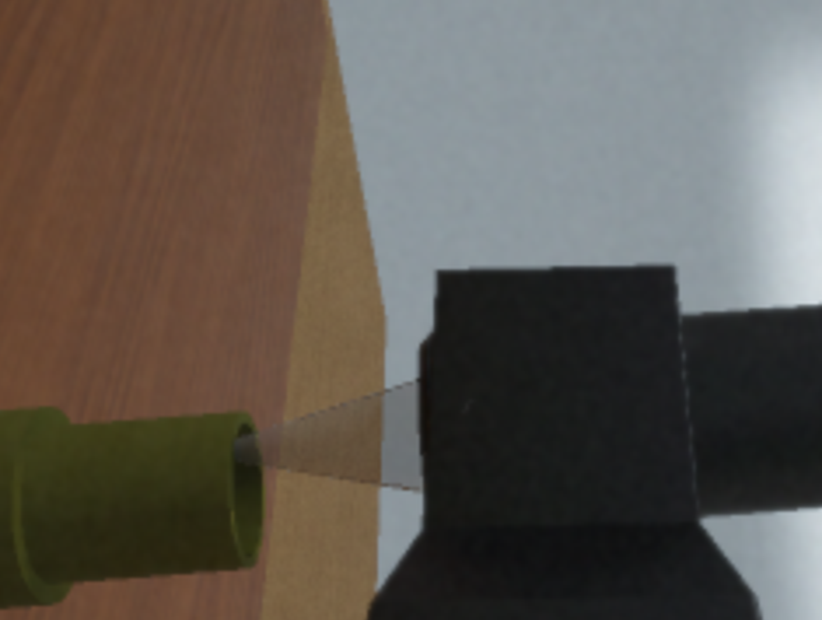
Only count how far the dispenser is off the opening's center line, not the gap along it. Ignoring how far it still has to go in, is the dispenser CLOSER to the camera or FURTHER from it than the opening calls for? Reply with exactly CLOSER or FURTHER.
CLOSER

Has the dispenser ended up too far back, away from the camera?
No

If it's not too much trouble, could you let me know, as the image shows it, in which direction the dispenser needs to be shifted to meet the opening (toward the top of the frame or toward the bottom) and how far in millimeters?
Toward the bottom of the frame, 4.0 mm

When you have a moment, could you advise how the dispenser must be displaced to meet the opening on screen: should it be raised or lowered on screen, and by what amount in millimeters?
Lowered, 4.0 mm

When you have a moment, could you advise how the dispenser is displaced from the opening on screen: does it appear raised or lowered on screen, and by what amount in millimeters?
Raised, 4.0 mm
